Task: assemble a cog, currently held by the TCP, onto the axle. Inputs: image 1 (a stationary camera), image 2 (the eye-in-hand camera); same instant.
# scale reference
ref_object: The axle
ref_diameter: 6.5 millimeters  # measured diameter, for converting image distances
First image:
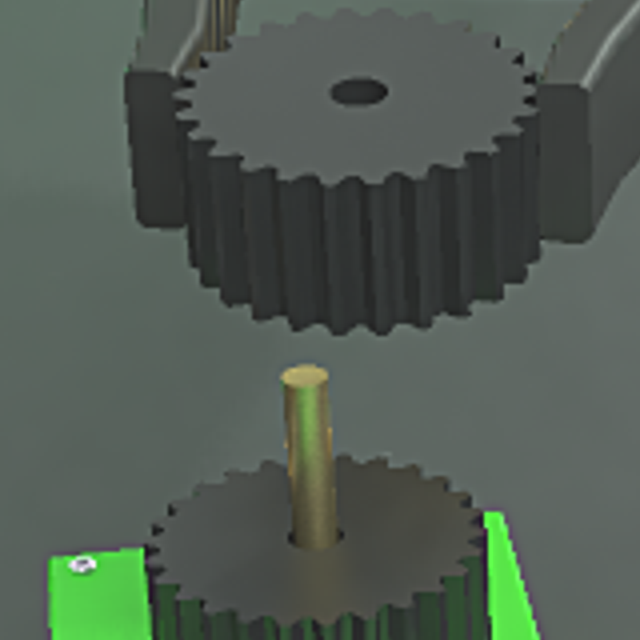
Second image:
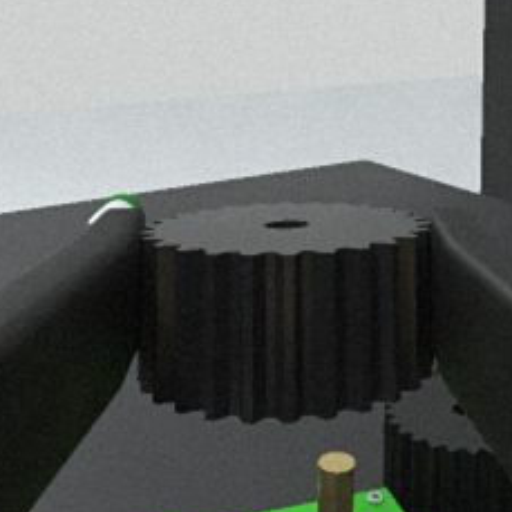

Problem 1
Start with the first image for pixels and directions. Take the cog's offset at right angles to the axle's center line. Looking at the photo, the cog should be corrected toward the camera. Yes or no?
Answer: Yes
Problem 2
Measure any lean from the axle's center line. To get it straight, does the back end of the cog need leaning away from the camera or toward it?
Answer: Away from the camera
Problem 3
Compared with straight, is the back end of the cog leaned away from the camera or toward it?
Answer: Toward the camera
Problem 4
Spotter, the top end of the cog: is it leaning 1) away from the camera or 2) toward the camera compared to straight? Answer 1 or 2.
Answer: 2
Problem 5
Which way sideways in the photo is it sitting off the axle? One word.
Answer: right
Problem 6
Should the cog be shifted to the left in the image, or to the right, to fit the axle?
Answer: It should be shifted to the left.
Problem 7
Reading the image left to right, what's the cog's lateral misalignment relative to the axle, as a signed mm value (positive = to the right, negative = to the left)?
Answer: +10.0 mm
